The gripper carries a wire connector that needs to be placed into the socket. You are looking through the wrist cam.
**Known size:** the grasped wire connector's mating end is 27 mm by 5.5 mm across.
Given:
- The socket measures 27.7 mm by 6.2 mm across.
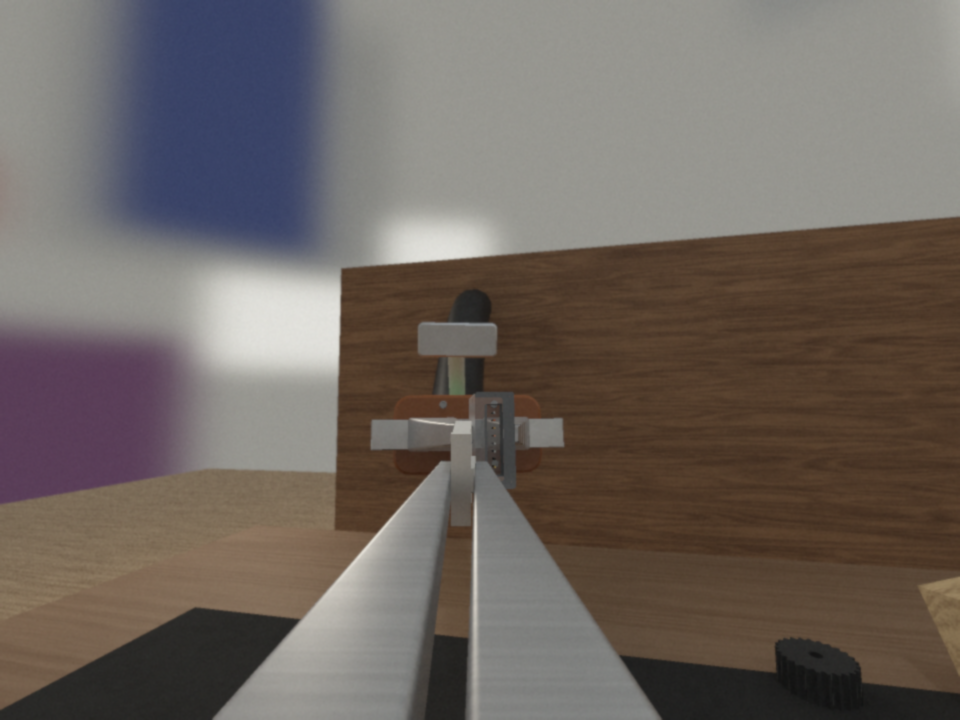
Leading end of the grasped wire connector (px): x=463, y=458
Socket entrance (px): x=495, y=439
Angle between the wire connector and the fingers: 8 degrees
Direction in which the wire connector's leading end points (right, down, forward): [0.01, -0.08, 1.00]

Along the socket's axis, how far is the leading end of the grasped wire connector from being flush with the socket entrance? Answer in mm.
Can't tell exactly from nearly end-on: roughly 0 to 18 mm. A side view would help.
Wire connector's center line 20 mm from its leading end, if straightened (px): x=468, y=462
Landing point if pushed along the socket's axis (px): x=461, y=456

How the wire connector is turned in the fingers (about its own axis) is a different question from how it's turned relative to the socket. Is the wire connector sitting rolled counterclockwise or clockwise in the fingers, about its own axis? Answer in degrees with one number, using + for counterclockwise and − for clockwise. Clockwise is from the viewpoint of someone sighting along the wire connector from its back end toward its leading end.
0

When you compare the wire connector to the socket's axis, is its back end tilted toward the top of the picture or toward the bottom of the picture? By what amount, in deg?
Down, 14 degrees

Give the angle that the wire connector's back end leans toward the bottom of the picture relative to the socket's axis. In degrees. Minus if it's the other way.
14

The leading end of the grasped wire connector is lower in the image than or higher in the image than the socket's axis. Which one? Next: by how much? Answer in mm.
Lower, 6 mm

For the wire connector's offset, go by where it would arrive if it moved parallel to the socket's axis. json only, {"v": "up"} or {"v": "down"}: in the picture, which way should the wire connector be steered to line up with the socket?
{"v": "up"}

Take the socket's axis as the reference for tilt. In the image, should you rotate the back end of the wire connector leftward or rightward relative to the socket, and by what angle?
Rightward, 6°

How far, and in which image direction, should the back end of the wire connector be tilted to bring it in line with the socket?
6° to the right
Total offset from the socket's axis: 15 mm
